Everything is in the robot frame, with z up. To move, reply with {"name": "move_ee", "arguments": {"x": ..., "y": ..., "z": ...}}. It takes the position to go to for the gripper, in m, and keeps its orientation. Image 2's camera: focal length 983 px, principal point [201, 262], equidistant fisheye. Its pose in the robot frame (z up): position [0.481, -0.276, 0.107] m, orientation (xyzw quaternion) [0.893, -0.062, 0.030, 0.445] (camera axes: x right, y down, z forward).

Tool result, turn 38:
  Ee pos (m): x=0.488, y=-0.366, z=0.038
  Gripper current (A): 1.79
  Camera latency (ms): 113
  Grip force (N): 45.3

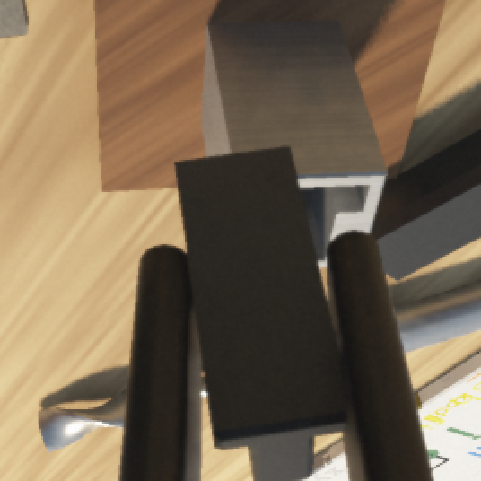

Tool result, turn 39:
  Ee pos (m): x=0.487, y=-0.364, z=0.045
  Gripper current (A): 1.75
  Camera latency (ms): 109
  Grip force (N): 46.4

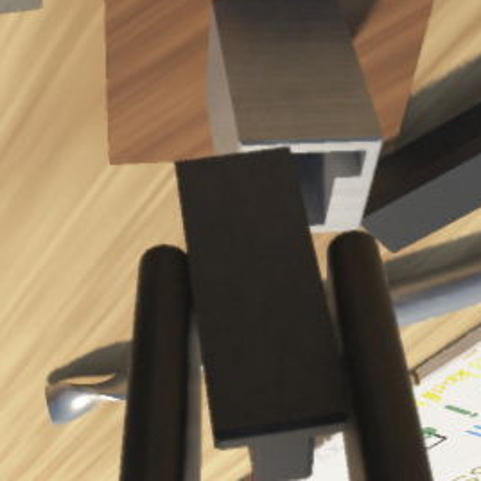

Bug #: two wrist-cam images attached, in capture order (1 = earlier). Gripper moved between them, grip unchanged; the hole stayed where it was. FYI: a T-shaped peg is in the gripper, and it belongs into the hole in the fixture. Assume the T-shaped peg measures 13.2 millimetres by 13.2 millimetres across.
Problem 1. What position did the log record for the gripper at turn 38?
x=0.488, y=-0.366, z=0.038
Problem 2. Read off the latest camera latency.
109 ms
